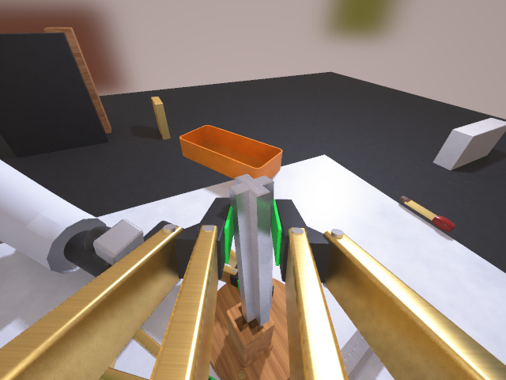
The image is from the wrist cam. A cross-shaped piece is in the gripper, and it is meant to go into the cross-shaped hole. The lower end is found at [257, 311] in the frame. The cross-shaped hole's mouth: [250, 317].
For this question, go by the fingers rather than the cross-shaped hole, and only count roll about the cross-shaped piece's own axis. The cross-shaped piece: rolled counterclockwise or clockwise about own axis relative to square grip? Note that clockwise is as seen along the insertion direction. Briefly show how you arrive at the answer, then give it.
Across its lower end, its midline runs from [245, 318] to [268, 304]
Square in the fingers, that would run from [244, 311] to [270, 311]
So it's rolled about 32° counterclockwise
So: counterclockwise
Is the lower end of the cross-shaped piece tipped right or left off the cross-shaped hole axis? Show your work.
Lower end at [257, 311]
50 mm back along its center line: [255, 268]
If it were straight, that would be at [259, 275]
The difference has a component of 4.9 px left
At about 1.58 px/mm, that's 4.9 / 1.58 = 3.1 mm
Its top leans asin(3.1 / 50) = 4° that way, so its lower end points right
So: right
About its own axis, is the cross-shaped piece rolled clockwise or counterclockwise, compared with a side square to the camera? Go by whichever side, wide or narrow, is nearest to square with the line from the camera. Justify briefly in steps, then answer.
Across its lower end, its midline runs from [245, 318] to [268, 304]
Square to the camera, that would run from [244, 312] to [270, 311]
So it's rolled about 29° counterclockwise
So: counterclockwise
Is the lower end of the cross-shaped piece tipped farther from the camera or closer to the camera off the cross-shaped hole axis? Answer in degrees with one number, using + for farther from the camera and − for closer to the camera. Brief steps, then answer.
If it were straight, the cross-shaped piece would be seen about 24° from end-on
It's seen about 30° from end-on
Its top leans 30 - 24 = 6° farther from the camera, so its lower end points closer to the camera
So: -6
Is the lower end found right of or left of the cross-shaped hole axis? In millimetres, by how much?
5.2 mm right
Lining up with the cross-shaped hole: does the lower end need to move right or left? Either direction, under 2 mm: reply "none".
left
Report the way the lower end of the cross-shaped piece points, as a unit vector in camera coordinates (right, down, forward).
[0.04, 0.84, 0.54]
